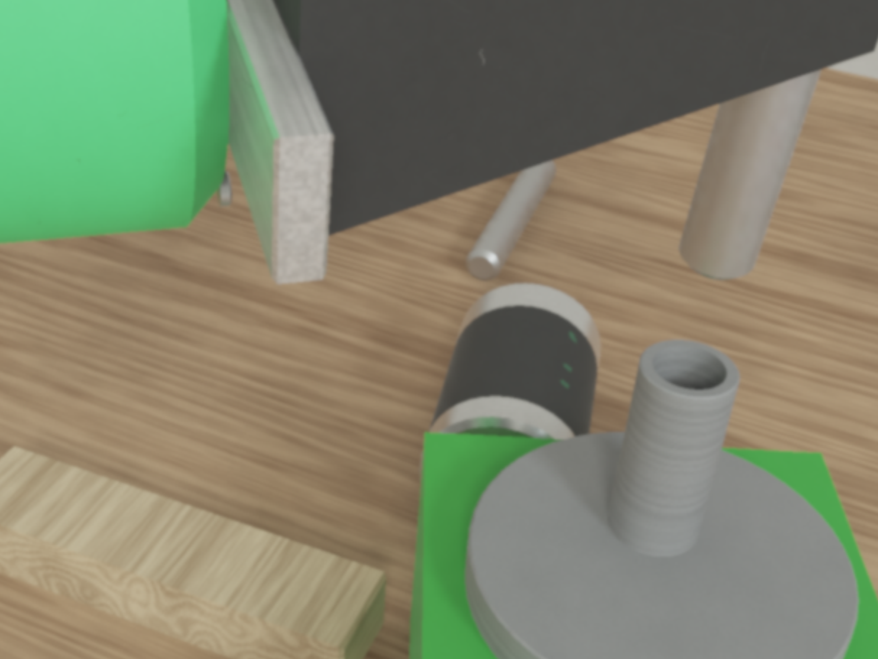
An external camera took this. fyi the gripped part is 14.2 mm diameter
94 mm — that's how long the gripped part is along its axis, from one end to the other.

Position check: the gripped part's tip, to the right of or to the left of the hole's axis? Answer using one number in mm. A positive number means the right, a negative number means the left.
0
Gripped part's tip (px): (714, 263)
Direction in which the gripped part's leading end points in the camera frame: [-0.10, 0.74, 0.66]

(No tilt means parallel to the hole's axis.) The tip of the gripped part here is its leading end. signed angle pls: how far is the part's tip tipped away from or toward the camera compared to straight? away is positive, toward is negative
+5°

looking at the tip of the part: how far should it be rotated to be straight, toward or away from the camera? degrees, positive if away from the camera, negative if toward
-5°
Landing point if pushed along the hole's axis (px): (689, 367)
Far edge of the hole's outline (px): (694, 347)
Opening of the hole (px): (689, 367)
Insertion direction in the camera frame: [-0.06, 0.80, 0.59]

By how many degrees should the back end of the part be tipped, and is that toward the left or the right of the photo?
3°, toward the left.

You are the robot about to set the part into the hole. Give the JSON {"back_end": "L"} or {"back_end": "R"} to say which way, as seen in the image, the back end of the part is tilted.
{"back_end": "R"}
